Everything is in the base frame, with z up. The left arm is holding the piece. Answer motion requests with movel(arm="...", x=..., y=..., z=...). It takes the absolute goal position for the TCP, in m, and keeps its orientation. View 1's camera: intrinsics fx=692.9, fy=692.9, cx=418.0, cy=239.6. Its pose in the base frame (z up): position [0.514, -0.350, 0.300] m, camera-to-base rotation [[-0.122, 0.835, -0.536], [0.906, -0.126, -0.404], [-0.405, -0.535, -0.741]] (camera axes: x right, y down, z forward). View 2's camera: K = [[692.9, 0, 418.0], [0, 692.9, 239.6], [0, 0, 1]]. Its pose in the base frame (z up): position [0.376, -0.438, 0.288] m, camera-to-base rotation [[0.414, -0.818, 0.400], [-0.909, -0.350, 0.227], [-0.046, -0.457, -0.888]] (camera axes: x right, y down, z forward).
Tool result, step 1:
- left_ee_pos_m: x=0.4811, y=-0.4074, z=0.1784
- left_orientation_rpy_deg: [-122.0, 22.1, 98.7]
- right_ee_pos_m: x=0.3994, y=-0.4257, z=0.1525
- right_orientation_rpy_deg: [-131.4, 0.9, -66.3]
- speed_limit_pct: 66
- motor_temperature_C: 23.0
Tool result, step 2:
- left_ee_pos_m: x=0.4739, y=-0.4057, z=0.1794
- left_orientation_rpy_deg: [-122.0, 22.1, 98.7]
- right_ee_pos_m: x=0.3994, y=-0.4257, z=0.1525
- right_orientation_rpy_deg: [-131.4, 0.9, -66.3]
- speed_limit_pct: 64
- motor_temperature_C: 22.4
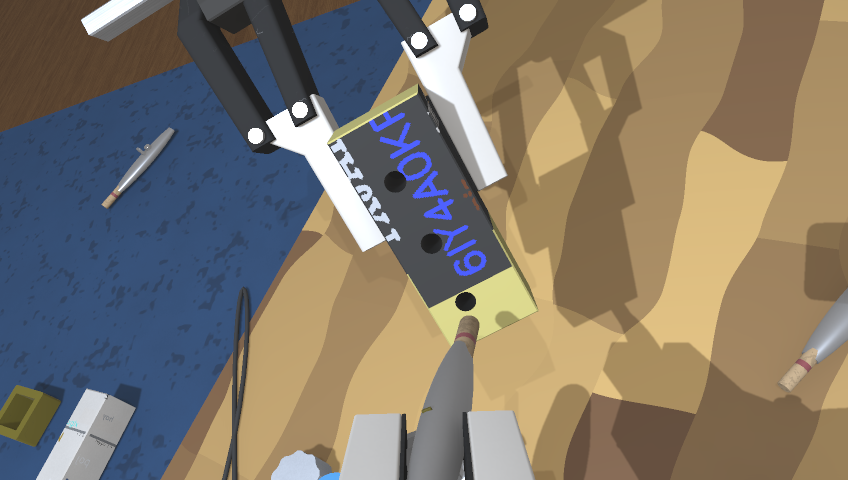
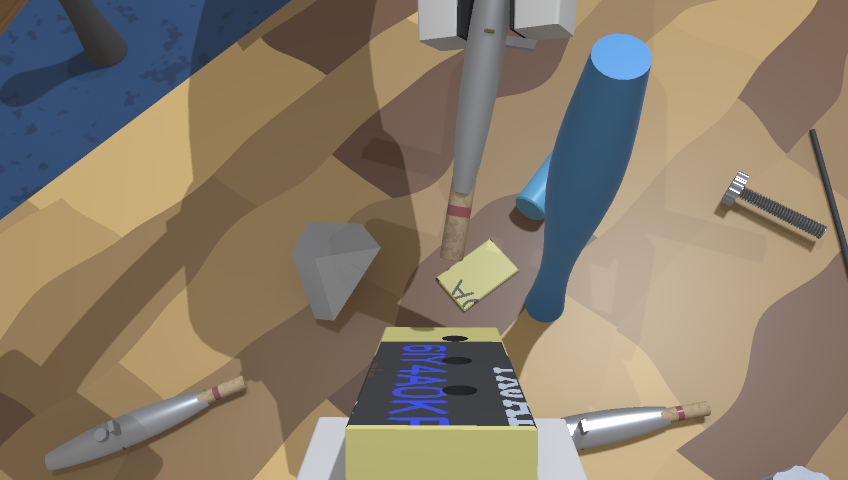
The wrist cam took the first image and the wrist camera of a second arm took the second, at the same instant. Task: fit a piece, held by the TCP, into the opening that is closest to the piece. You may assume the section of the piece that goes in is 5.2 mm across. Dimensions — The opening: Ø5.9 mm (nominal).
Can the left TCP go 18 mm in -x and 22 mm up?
movel(arm="left", x=0.4559, y=-0.4057, z=0.2014)

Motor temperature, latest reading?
22.4 C

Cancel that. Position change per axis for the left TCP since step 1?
x=-0.0072, y=0.0017, z=0.0010

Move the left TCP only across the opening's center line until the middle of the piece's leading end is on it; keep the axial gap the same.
movel(arm="left", x=0.4751, y=-0.4061, z=0.1779)
